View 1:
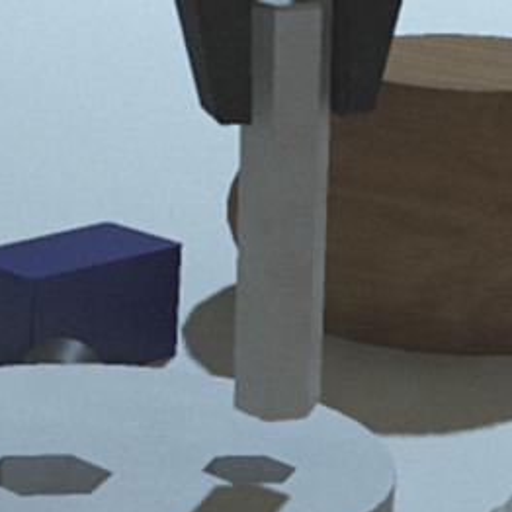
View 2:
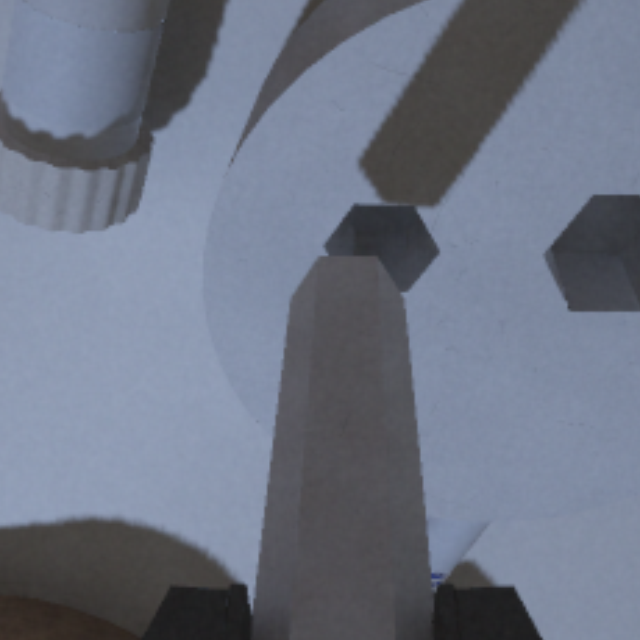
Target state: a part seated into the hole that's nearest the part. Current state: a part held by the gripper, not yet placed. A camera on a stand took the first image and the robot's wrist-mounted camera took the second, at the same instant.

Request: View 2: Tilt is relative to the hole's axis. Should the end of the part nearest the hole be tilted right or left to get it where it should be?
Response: right

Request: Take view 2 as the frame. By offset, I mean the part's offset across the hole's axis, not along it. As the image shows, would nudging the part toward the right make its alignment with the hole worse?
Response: No

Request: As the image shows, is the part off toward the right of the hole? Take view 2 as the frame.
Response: No

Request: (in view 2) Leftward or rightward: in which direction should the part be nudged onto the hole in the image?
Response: Rightward

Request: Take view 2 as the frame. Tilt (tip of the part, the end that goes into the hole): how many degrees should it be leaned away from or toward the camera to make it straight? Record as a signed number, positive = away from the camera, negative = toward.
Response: -3°

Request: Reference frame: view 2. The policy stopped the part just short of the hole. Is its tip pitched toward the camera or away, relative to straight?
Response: Its tip is pitched away from the camera.

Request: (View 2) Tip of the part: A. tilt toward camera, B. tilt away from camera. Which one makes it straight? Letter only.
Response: A

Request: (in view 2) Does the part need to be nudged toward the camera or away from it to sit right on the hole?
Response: Toward it

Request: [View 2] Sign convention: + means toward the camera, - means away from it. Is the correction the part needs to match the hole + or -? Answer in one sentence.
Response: The correction is +.
